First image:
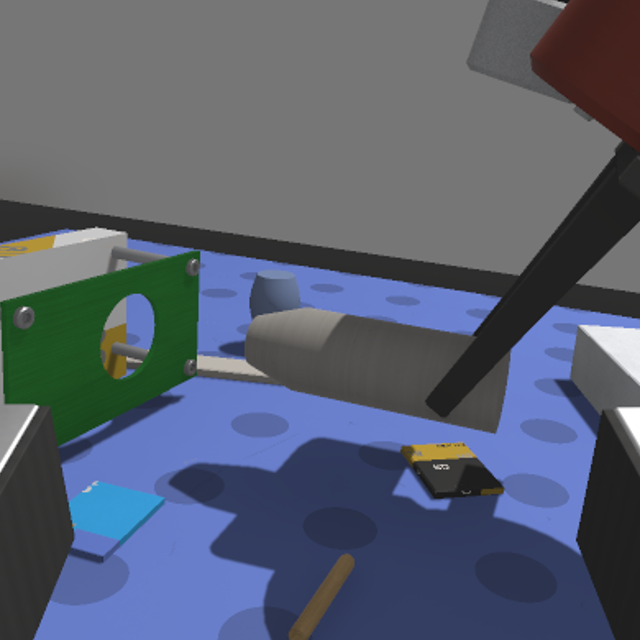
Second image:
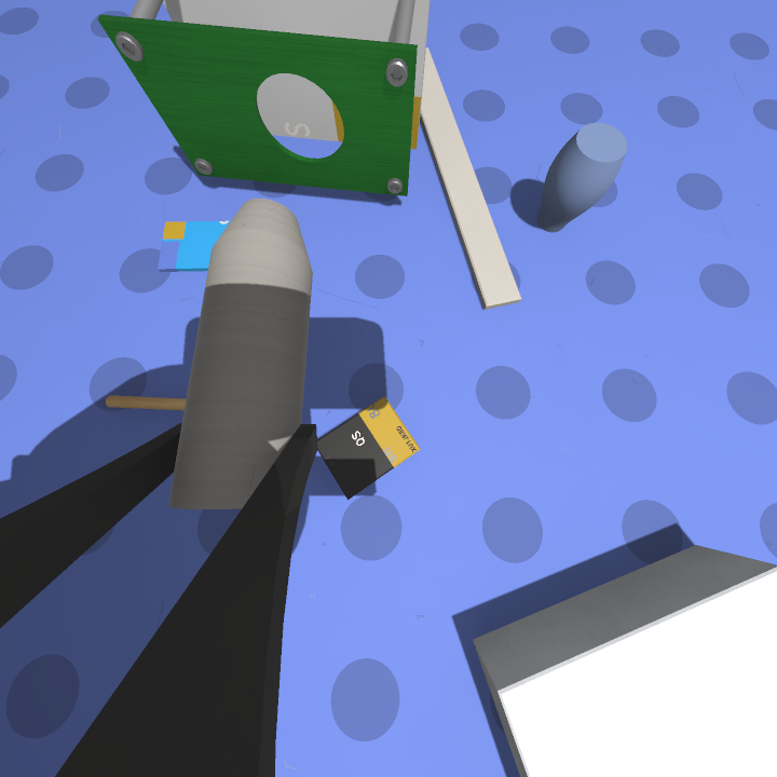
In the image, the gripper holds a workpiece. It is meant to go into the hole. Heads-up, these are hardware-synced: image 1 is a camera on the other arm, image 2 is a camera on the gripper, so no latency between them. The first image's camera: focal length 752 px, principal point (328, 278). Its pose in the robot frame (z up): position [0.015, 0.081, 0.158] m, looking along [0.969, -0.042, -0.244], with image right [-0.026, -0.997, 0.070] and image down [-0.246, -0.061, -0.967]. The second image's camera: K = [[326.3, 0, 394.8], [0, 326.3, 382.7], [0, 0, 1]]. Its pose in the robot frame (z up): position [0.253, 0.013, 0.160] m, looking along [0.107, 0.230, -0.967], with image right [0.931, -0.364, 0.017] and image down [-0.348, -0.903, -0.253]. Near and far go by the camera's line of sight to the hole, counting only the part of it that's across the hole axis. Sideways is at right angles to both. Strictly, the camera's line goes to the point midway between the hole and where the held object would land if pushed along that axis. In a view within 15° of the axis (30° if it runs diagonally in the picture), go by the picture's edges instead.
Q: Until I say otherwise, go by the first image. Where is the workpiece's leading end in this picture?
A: (255, 340)
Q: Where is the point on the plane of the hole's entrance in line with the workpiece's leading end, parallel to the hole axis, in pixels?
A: (135, 312)
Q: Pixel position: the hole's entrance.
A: (131, 336)
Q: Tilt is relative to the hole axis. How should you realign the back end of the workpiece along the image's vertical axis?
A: Tilt it down
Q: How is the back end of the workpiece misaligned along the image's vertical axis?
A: Tilted up
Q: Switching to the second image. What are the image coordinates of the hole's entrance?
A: (301, 123)
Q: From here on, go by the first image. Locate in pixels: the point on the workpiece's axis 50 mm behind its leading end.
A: (405, 369)
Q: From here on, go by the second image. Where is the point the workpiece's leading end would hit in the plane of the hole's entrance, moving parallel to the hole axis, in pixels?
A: (299, 97)
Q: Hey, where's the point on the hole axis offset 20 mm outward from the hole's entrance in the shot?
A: (290, 167)
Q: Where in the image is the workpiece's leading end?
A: (270, 220)
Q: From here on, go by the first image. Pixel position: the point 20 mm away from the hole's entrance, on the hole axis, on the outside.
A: (178, 348)
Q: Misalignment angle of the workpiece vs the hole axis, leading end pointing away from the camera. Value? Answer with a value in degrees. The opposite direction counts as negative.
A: -5
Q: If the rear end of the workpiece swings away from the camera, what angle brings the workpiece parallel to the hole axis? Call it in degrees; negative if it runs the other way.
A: -5
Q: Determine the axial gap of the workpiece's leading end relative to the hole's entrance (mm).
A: 49.0 mm
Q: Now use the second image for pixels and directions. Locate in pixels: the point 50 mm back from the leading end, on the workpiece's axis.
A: (250, 383)
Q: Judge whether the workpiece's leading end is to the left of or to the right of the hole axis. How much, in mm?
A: Left, 2.3 mm
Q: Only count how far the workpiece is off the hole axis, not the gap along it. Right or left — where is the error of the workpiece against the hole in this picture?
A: Left
